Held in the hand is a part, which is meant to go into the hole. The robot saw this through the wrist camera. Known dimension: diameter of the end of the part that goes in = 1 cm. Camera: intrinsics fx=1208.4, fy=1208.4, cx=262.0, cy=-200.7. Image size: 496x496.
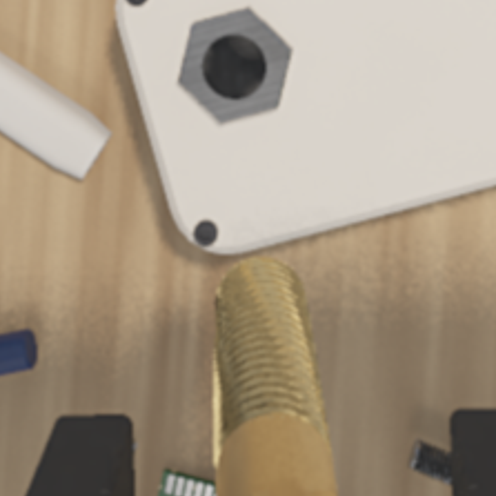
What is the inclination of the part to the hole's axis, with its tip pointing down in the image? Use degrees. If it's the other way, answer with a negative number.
-4.7
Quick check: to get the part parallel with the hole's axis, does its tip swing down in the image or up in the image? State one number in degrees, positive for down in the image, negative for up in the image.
4.7
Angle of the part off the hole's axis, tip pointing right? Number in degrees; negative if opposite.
-7.9
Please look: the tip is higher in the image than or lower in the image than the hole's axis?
Lower
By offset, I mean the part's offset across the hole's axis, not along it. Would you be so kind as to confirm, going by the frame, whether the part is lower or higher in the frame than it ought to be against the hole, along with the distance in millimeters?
Lower, 8.6 mm
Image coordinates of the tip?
(260, 299)
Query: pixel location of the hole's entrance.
(234, 67)
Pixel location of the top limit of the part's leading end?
(260, 255)
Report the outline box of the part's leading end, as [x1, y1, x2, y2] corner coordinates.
[216, 255, 304, 342]
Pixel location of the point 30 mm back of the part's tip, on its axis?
(274, 471)
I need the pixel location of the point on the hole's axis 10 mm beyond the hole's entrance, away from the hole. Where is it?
(226, 79)
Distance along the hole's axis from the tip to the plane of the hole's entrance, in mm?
Unclear when looking along the axis: about 74 to 96 mm. A side view would help.
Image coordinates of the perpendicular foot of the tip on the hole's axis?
(144, 214)
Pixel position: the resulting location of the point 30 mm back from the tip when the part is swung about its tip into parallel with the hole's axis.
(224, 441)
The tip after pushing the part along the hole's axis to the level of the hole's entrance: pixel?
(306, 118)
